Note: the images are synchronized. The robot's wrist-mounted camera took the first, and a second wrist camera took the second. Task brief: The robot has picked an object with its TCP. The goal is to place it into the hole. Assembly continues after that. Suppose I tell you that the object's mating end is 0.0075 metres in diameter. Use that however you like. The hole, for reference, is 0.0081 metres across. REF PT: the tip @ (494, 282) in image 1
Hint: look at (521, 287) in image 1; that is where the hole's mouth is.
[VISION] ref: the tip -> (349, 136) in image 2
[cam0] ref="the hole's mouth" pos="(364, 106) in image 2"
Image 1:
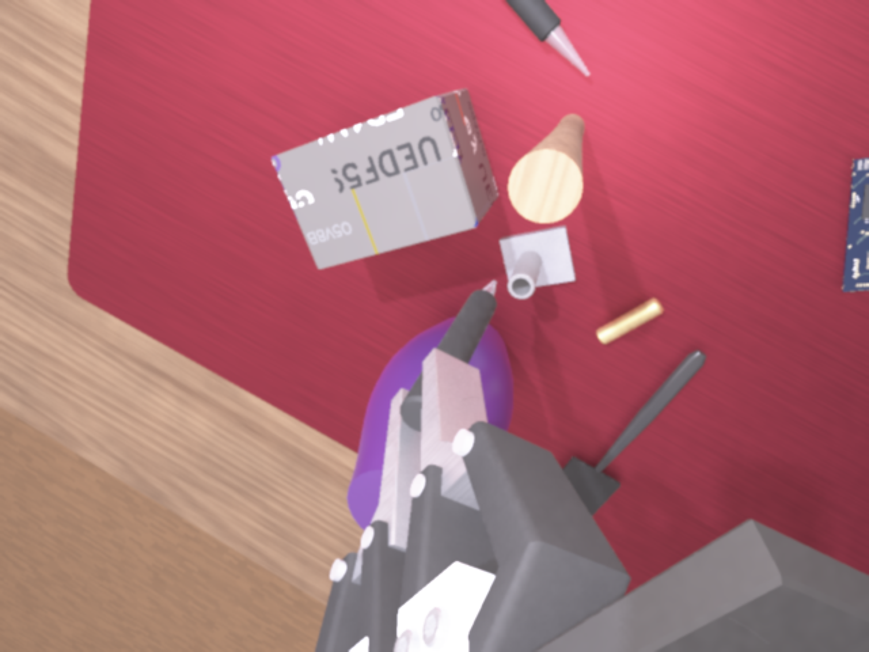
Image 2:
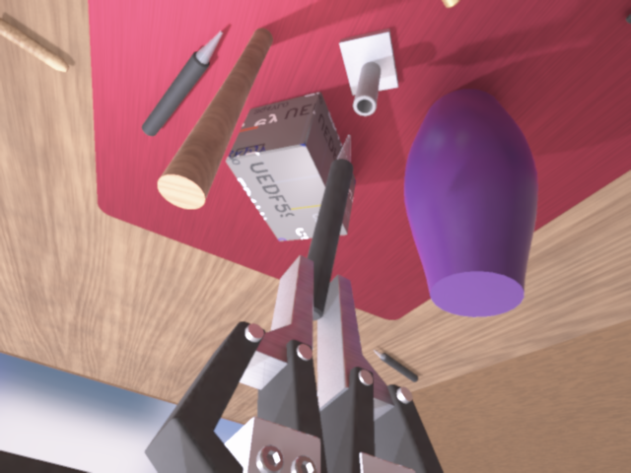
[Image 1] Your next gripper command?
Move the object 11.0 mm right and 2.5 mm farther from the camera. Then guide it straight in.
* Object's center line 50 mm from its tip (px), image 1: (465, 334)
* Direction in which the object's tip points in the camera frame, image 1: [0.28, -0.41, 0.87]
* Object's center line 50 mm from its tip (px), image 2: (332, 211)
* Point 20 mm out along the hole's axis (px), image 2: (360, 131)
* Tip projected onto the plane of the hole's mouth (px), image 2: (352, 121)
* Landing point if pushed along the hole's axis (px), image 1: (499, 272)

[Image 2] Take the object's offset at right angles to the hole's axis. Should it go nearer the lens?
Yes

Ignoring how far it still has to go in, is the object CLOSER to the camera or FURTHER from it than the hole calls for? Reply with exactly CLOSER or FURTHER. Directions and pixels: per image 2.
FURTHER
